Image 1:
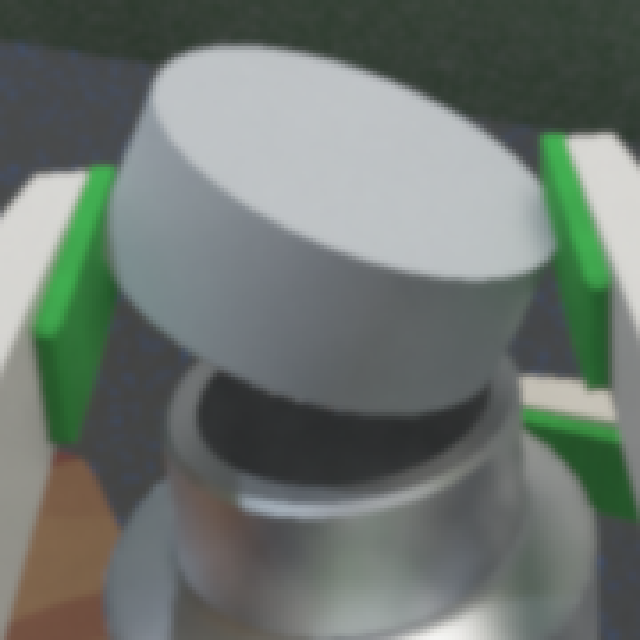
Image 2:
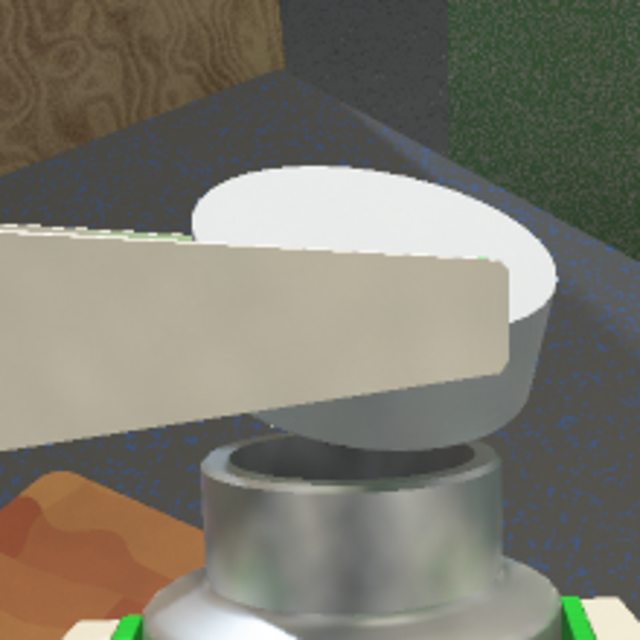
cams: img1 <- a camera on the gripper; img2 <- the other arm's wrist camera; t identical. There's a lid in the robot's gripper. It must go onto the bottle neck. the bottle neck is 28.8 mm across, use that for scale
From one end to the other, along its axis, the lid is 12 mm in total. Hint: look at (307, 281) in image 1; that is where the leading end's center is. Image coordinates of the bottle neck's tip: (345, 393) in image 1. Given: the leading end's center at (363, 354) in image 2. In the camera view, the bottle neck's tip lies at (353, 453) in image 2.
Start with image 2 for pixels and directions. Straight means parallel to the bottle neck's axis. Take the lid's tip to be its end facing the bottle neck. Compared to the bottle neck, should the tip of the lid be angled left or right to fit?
Right.

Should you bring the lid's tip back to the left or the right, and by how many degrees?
The right, 8°

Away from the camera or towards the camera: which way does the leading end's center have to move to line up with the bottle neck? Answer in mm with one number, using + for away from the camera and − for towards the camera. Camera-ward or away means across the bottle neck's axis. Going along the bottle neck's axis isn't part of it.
-3.0

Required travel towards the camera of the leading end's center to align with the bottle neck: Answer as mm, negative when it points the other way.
3.0

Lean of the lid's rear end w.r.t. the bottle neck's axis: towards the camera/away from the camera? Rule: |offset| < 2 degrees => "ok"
Towards

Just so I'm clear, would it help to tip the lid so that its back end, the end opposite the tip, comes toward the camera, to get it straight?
No
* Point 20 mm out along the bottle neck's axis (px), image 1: (329, 170)
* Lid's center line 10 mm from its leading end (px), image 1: (354, 175)
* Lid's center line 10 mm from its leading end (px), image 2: (377, 261)
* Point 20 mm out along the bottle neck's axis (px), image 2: (348, 243)
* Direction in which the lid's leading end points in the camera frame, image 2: [-0.22, 0.79, 0.57]
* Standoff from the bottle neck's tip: 9.3 mm
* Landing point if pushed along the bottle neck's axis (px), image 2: (365, 447)
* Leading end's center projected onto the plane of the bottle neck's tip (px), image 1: (315, 380)

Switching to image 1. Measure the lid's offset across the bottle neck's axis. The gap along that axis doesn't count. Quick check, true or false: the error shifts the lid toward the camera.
False

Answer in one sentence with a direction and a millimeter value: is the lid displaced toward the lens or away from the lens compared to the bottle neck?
It is displaced 2.3 mm away from the lens.
